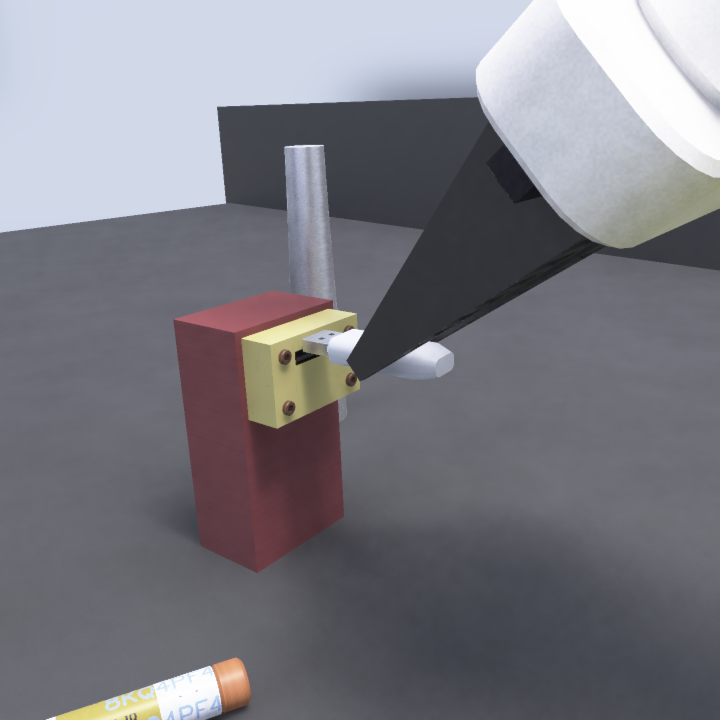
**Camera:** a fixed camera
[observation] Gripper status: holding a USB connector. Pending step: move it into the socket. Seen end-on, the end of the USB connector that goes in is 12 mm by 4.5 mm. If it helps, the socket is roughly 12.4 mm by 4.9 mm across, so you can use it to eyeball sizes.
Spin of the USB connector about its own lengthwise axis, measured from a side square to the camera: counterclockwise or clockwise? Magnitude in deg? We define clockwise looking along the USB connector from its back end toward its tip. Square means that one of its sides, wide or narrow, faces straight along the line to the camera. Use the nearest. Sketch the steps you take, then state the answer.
Across its tip, its midline runs from (313, 334) to (314, 346)
Square to the camera, that would run from (314, 333) to (312, 347)
So it's rolled about 22° counterclockwise
So: Counterclockwise, 22°
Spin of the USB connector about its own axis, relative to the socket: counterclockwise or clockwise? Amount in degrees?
Counterclockwise, 1°
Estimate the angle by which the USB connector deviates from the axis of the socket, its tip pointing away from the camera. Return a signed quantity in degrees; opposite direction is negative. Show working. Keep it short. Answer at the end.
If it were straight, the USB connector would be seen about 49° from end-on
It's seen about 51° from end-on
Its back end leans 51 - 49 = 2° away from the camera, so its tip points towards the camera
So: -2
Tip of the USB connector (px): (313, 340)
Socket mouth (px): (307, 353)
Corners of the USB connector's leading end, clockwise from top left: (301, 338), (324, 329), (325, 342), (302, 351)
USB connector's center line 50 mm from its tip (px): (443, 364)
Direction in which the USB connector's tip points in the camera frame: [-0.81, -0.16, 0.57]
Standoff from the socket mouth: 1.3 mm
